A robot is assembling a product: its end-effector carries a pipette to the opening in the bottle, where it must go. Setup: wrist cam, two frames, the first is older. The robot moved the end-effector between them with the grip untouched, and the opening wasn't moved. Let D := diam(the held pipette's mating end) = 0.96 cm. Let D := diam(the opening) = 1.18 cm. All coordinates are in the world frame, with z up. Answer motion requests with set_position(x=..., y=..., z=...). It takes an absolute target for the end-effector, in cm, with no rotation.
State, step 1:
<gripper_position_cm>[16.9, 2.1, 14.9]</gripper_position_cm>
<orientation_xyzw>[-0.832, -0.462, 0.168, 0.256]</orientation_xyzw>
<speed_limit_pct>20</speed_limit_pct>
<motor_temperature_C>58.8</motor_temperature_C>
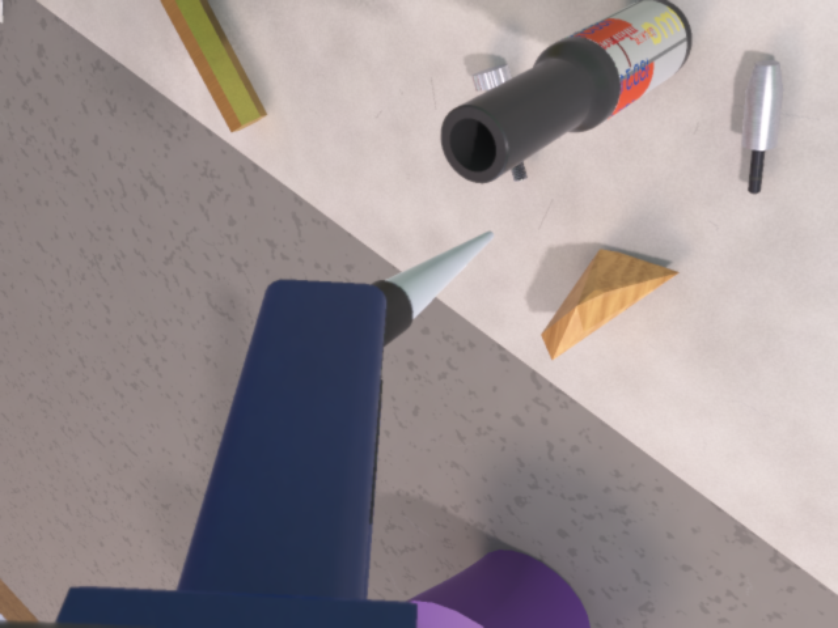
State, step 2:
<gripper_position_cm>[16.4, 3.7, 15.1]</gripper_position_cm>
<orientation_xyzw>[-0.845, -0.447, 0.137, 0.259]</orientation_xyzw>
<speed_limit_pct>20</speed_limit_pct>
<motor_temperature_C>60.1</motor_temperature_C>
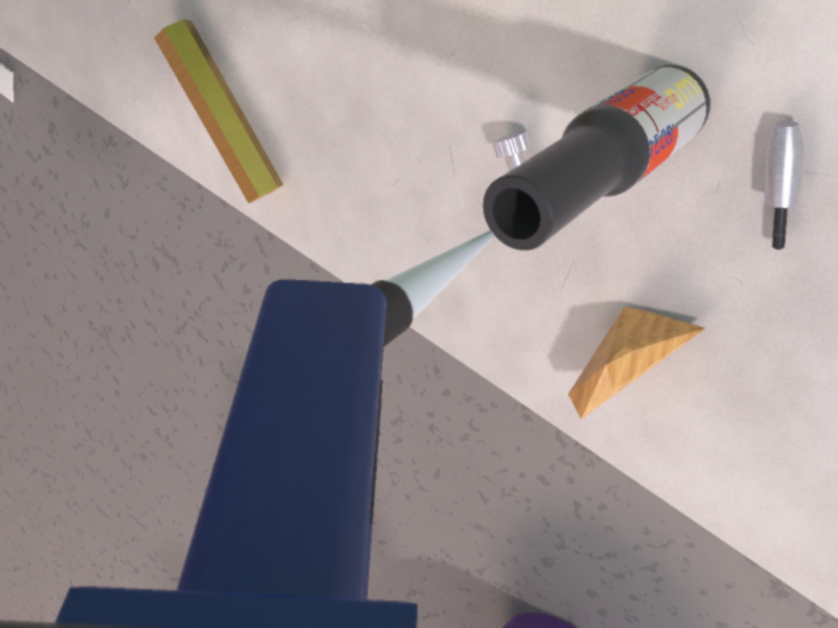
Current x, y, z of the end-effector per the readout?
[16.4, 3.7, 15.1]

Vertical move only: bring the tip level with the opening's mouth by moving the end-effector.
set_position(x=16.4, y=3.7, z=14.8)

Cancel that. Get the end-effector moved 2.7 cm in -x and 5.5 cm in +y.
set_position(x=13.7, y=9.2, z=15.1)

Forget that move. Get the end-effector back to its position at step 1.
set_position(x=16.9, y=2.1, z=14.9)
